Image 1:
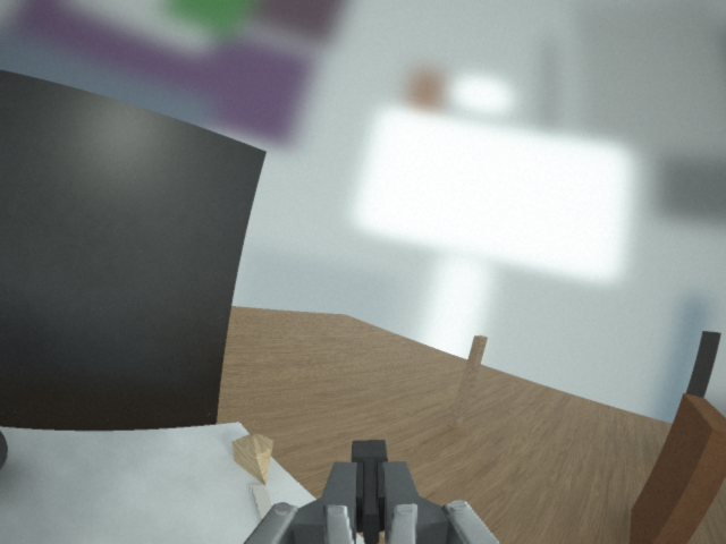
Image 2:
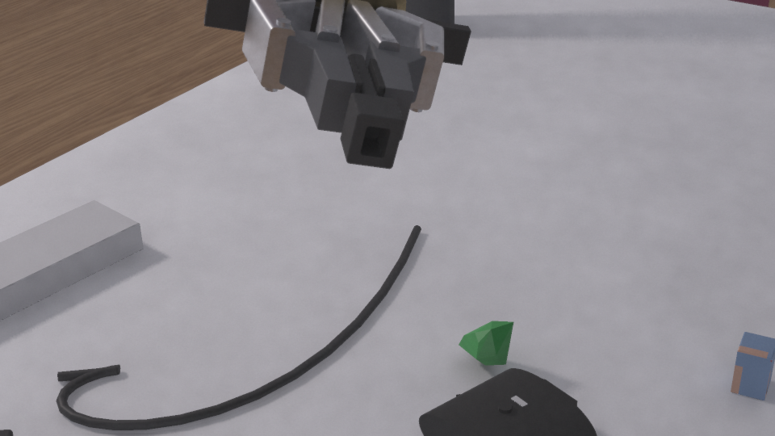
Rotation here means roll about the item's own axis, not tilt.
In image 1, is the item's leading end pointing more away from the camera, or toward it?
Away
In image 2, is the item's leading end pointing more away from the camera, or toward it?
Toward
